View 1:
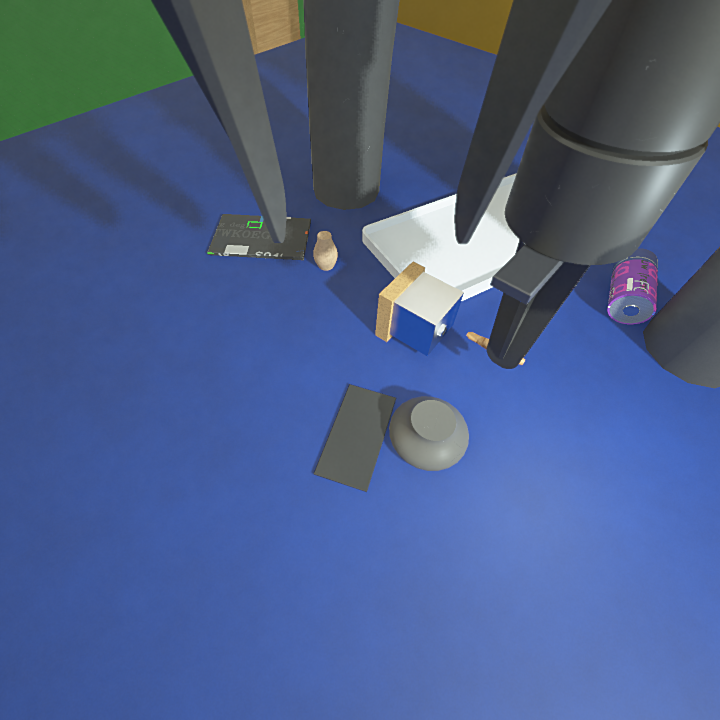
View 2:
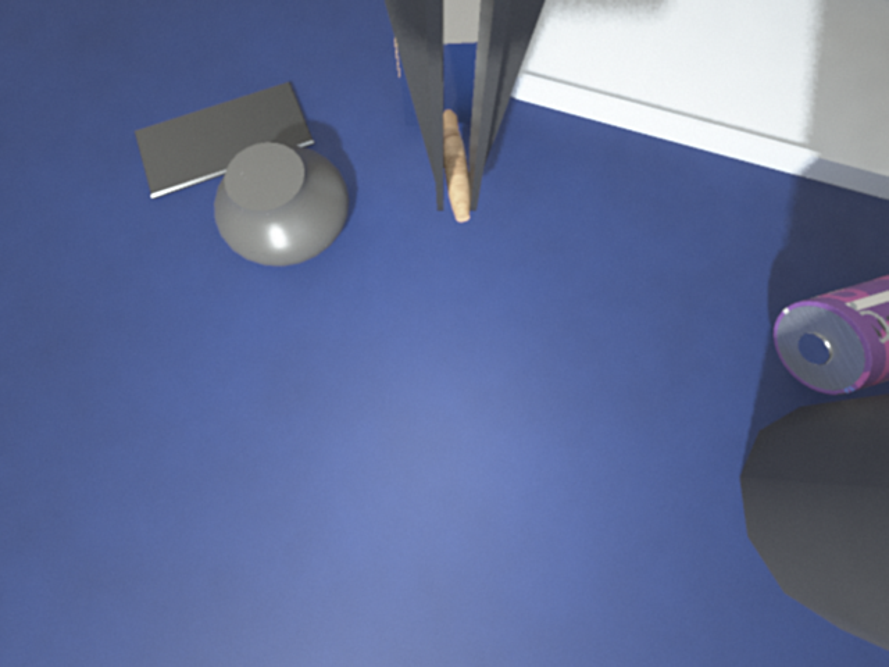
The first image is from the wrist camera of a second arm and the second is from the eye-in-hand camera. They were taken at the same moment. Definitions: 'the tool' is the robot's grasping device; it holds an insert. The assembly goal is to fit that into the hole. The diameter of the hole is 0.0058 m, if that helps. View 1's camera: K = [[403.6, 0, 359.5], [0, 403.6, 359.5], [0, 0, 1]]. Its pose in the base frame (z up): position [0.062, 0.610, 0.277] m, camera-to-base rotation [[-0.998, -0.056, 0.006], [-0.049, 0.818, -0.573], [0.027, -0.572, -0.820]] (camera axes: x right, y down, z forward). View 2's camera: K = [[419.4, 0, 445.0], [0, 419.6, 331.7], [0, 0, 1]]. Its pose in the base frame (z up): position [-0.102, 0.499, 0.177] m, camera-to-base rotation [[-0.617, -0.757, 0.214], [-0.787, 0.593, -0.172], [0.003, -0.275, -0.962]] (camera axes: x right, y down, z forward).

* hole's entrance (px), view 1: (444, 331)
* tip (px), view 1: (467, 333)
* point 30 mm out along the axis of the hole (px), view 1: (481, 352)
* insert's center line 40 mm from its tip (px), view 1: (520, 361)
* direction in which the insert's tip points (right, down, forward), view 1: [-0.82, -0.48, 0.30]
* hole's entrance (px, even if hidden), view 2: (430, 87)
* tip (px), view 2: (448, 112)
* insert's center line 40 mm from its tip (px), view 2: (462, 212)
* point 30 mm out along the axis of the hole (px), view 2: (435, 155)
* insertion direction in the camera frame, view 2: [-0.07, -0.96, 0.27]
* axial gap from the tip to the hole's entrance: 15 mm
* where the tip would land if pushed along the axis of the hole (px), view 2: (445, 79)
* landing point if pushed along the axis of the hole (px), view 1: (449, 323)
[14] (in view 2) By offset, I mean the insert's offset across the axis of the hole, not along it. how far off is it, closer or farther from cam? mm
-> closer, 3 mm
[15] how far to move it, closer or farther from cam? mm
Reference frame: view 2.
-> farther, 3 mm
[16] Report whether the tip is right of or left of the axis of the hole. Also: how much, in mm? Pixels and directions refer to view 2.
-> right, 6 mm
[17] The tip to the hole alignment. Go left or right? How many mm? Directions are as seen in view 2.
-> left, 6 mm
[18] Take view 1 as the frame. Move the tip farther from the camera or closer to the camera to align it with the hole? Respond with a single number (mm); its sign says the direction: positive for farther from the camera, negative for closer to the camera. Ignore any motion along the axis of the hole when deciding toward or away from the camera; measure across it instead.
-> -1
